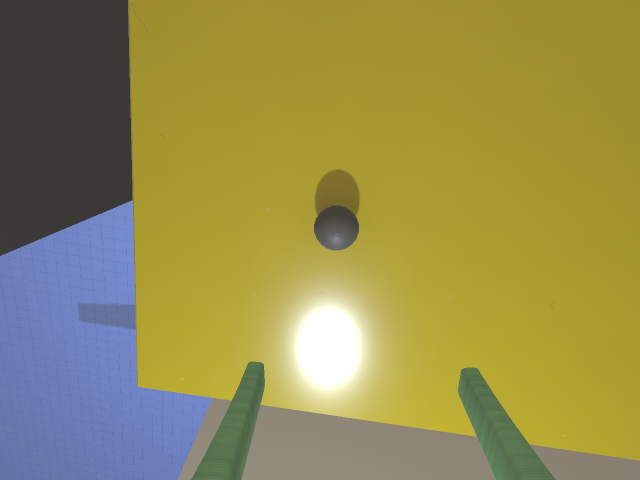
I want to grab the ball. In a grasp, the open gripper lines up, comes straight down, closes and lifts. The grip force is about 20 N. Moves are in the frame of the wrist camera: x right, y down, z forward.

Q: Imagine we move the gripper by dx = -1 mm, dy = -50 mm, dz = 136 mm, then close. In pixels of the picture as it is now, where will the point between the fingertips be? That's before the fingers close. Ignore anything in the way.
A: [337, 233]

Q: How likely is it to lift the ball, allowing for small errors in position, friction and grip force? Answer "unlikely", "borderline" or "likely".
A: unlikely

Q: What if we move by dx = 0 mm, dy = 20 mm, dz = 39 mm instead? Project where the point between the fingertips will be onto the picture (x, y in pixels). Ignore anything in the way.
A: [350, 390]

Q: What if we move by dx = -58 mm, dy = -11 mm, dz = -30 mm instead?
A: [137, 377]

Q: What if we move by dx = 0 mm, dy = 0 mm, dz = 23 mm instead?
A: [354, 354]

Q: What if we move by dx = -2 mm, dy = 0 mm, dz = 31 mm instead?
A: [348, 349]

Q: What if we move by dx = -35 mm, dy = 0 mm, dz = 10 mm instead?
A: [260, 367]

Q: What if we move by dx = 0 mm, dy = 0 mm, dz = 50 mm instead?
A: [348, 336]
